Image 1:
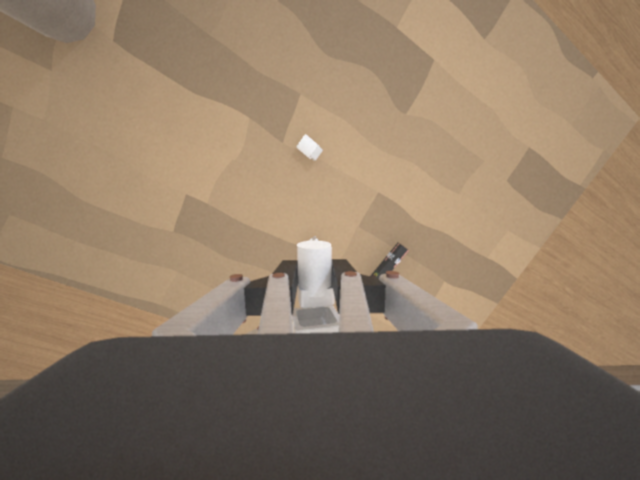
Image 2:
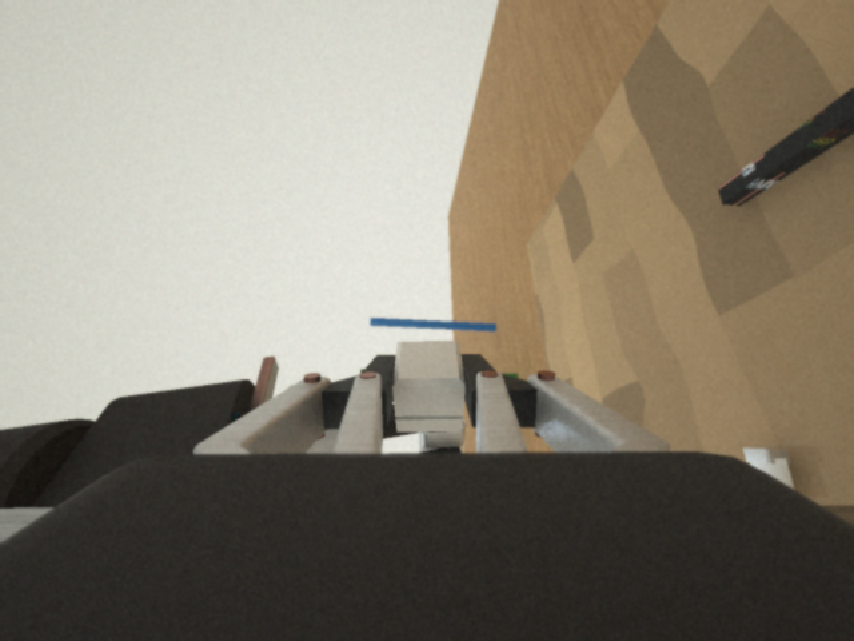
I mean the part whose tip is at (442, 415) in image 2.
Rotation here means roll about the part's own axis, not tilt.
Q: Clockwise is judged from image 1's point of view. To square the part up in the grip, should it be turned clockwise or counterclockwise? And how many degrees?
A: clockwise, 8 degrees
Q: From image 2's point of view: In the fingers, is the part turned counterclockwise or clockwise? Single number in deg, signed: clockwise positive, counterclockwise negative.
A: 8
